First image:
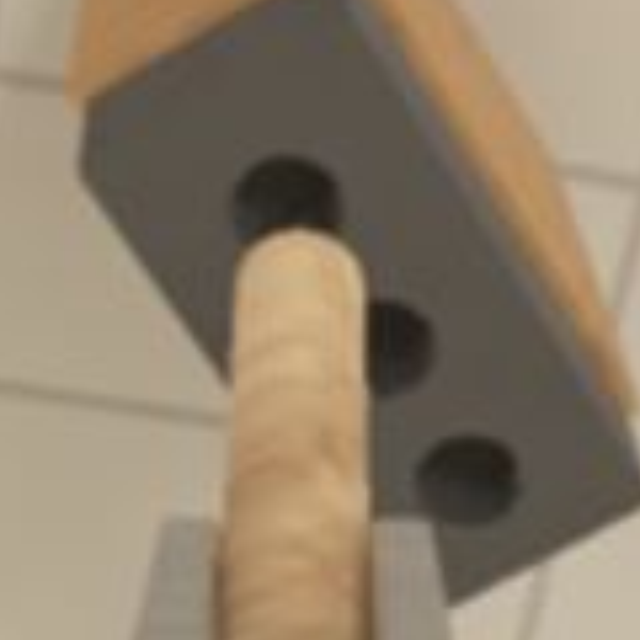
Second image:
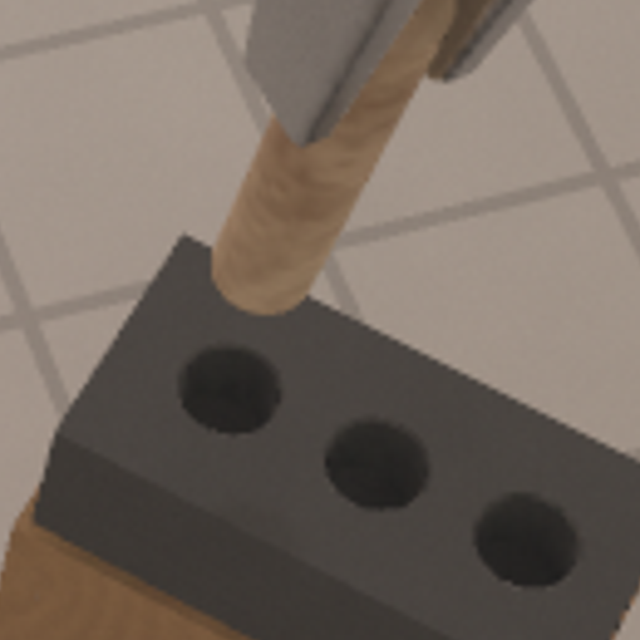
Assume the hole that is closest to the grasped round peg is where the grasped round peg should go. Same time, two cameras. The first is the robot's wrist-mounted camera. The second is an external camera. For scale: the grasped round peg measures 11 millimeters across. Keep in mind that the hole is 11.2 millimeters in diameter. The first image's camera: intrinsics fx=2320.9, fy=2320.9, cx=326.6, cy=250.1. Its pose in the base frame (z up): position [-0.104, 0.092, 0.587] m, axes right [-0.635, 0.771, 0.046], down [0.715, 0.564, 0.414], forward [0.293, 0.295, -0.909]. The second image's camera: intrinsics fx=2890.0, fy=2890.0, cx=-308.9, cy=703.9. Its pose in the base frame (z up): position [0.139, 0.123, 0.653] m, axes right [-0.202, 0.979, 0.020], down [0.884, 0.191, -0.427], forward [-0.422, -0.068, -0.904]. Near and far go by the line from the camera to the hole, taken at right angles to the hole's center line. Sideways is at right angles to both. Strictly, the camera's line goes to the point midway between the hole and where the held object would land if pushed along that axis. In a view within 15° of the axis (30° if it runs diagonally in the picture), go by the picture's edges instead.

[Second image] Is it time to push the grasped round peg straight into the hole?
No. Tilt the grasped round peg's tail end 3 degrees left and 6 degrees away from the camera, pivoting on its tip. Shift the grasped round peg 1.1 mm right and 1.6 mm toward the camera. Then push it straight in.
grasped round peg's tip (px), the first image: (299, 286)
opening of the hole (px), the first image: (286, 211)
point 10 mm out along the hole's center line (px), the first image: (289, 253)
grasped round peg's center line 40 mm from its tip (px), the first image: (294, 574)
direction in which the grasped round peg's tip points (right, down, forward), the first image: [0.00, -0.52, 0.86]
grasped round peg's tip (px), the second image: (262, 266)
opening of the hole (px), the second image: (230, 389)
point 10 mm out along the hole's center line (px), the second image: (248, 340)
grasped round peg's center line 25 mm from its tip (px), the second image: (320, 147)
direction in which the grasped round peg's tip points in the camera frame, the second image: [-0.03, 0.31, 0.95]
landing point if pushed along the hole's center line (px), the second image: (225, 374)
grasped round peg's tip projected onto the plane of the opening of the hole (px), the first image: (291, 192)

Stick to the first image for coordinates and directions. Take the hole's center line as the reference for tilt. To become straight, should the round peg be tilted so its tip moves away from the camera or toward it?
It should be tilted so its tip moves away from the camera.

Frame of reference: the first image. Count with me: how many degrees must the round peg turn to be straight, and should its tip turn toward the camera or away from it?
6 degrees, away from the camera.

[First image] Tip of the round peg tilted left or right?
Right

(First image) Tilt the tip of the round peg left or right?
Left
